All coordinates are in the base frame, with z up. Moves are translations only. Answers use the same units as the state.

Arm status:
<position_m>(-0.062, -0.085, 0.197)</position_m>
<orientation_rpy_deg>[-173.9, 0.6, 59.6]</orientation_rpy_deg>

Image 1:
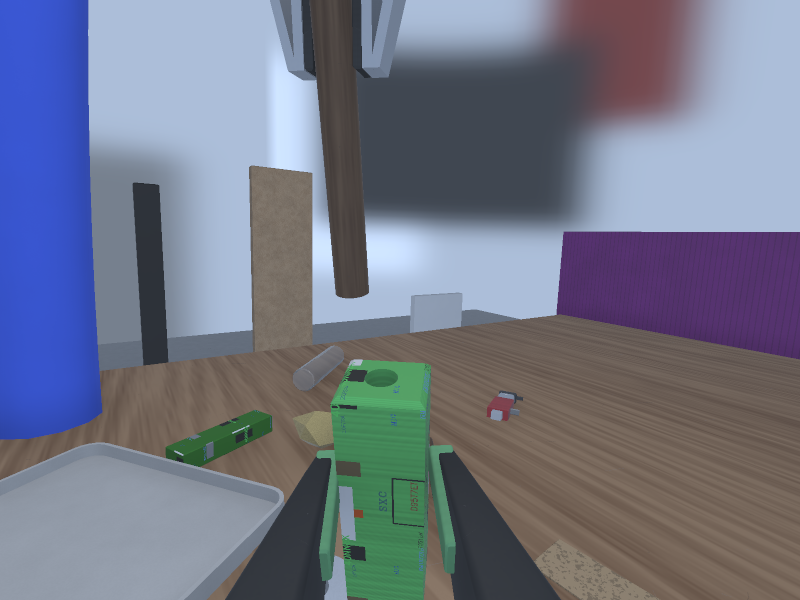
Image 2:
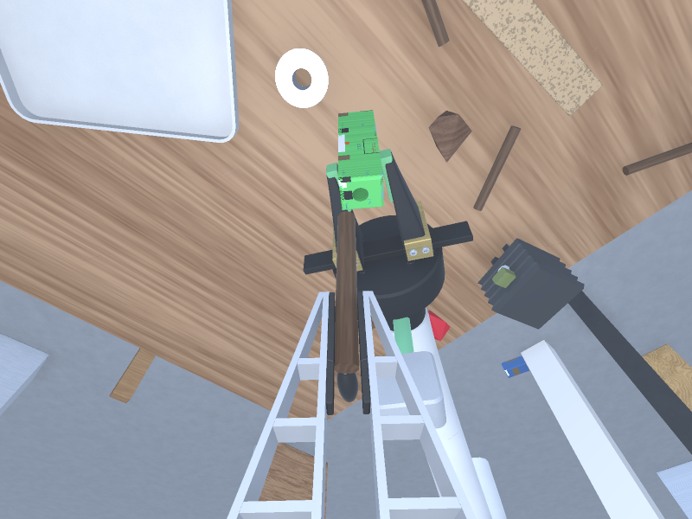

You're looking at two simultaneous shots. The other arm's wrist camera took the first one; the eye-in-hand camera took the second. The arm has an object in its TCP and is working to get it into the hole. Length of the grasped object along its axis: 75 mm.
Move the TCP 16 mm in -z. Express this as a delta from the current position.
(0.000, 0.000, -0.016)
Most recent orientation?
[-173.9, 0.6, 59.6]
